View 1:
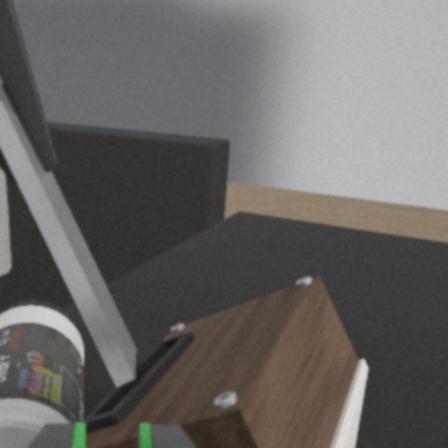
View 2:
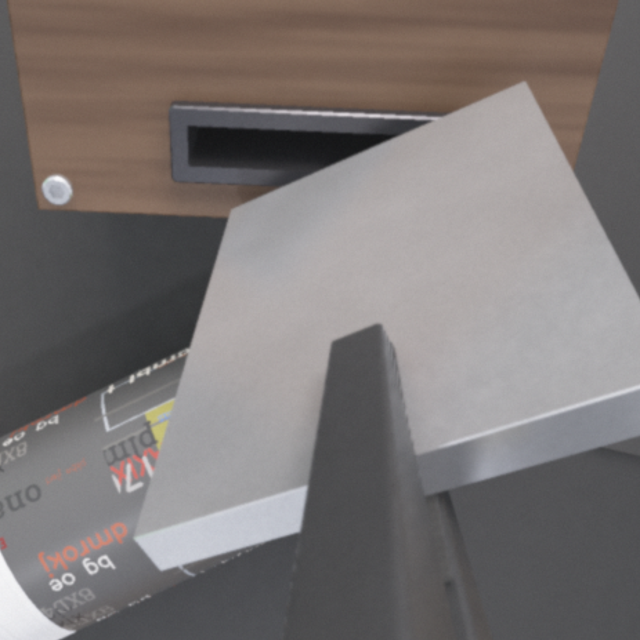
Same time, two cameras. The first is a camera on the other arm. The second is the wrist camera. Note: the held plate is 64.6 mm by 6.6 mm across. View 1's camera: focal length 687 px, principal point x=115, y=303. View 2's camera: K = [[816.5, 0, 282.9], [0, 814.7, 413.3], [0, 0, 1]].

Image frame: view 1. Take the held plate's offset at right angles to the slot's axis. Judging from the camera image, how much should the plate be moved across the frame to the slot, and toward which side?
3.2 mm toward the right
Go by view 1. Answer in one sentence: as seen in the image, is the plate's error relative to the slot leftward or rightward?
Its error is leftward.
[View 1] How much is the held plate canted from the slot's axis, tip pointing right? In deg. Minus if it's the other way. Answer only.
-1
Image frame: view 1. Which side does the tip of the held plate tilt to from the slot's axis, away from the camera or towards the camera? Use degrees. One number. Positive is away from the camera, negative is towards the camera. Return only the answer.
-4
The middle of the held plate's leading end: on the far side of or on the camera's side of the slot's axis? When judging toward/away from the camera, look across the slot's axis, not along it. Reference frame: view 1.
Camera's side
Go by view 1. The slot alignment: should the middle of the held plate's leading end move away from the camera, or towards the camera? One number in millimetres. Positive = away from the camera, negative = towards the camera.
5.2
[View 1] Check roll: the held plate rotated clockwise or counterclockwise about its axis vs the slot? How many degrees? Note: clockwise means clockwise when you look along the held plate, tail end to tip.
Counterclockwise, 28 degrees
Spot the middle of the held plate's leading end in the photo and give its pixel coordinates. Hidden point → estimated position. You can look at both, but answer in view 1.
x=127, y=365
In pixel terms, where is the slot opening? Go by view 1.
x=140, y=372
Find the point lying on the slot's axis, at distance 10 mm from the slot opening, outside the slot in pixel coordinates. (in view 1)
x=129, y=349
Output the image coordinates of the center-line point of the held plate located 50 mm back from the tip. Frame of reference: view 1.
x=68, y=243
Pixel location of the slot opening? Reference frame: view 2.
x=344, y=153
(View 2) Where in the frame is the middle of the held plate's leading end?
x=375, y=163
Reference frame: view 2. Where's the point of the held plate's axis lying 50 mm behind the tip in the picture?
x=379, y=280
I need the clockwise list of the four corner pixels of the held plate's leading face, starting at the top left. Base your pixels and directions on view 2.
x=231, y=209, x=525, y=80, x=534, y=112, x=245, y=234
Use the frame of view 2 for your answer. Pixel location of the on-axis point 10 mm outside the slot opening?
x=347, y=170
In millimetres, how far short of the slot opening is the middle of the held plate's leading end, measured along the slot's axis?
5.7 mm
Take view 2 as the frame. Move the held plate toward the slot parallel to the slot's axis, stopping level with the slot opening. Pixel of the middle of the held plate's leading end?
x=373, y=153
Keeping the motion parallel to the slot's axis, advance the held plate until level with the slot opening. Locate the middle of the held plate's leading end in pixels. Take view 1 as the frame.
x=134, y=379
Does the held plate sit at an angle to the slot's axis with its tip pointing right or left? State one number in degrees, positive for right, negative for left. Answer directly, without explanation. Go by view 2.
4
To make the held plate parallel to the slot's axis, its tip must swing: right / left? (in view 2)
Left
